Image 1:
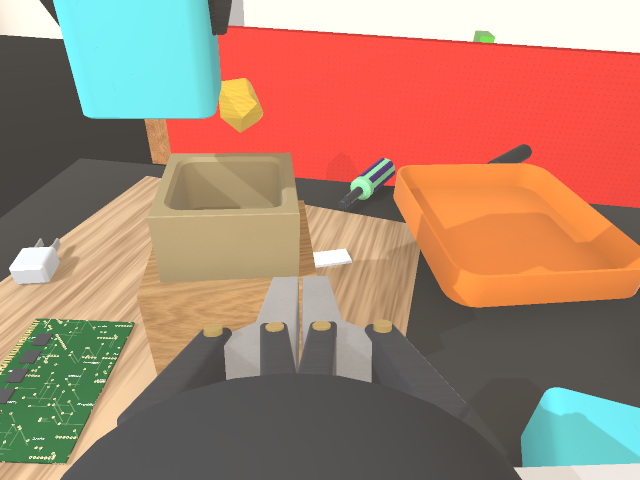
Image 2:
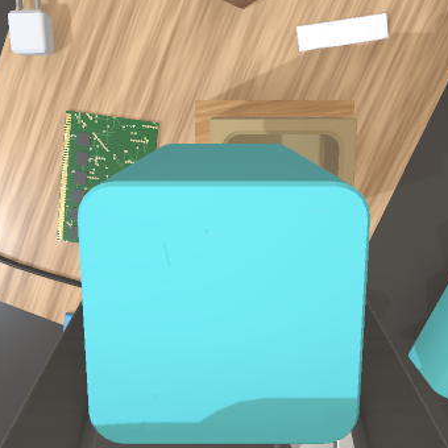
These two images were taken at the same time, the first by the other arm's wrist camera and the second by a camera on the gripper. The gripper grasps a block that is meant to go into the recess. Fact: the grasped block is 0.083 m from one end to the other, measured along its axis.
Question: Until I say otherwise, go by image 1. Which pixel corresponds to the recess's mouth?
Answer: (228, 180)

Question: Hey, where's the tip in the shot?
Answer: (159, 99)

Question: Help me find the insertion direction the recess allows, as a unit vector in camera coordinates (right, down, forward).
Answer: [-0.04, 0.82, 0.57]

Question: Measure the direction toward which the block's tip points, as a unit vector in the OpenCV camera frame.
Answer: [-0.04, 0.82, 0.57]

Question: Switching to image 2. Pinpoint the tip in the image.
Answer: (224, 212)

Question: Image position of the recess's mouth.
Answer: (282, 191)

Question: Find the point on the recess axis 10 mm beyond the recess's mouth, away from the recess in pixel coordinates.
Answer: (285, 195)

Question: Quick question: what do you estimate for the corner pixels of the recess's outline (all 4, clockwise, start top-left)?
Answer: (225, 134), (341, 134), (336, 245), (225, 245)

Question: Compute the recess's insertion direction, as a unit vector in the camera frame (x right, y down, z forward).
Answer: [0.00, -0.17, 0.99]

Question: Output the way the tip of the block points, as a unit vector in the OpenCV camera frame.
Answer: [0.00, -0.17, 0.99]

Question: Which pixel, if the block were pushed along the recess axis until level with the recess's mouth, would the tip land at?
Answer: (224, 192)

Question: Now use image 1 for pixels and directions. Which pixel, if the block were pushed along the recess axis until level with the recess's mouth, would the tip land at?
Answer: (173, 181)

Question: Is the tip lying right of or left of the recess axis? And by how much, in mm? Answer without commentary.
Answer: Left, 26 mm

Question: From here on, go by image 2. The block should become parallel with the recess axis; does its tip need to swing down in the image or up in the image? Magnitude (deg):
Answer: 0 degrees
